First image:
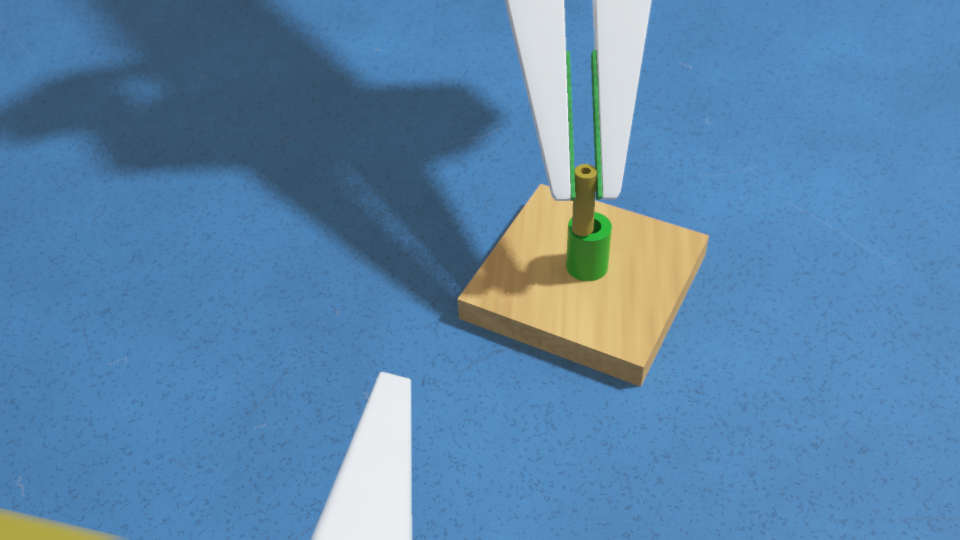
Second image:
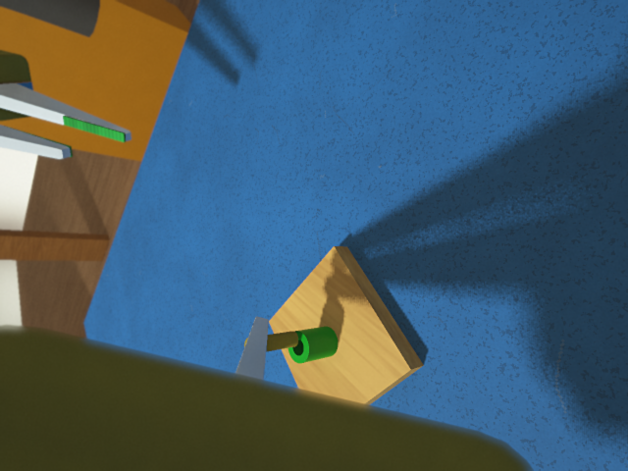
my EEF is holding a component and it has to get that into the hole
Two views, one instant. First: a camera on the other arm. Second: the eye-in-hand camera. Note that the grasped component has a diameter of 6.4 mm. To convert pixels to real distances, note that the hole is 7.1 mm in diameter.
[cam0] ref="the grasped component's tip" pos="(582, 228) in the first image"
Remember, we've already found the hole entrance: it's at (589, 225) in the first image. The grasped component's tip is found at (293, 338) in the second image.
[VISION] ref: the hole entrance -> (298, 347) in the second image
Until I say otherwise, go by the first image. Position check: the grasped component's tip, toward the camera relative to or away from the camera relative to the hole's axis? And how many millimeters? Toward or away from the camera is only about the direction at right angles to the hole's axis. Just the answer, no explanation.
2.9 mm toward
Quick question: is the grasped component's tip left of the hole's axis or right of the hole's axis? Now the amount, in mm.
2.2 mm left
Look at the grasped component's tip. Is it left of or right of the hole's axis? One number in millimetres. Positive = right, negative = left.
-2.2
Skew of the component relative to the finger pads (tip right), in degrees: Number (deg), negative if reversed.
0
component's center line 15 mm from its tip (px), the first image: (584, 190)
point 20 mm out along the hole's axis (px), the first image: (593, 174)
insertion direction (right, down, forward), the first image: [0.03, 0.71, 0.71]
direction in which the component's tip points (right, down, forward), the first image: [0.03, 0.71, 0.70]
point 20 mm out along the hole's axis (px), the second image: (259, 354)
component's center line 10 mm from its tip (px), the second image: (274, 341)
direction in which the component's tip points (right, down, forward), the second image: [0.72, 0.06, 0.69]
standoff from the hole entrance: 1.4 mm
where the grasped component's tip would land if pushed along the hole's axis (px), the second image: (295, 338)
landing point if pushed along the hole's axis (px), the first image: (582, 231)
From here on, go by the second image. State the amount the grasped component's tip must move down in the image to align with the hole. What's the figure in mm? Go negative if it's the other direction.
+3.6
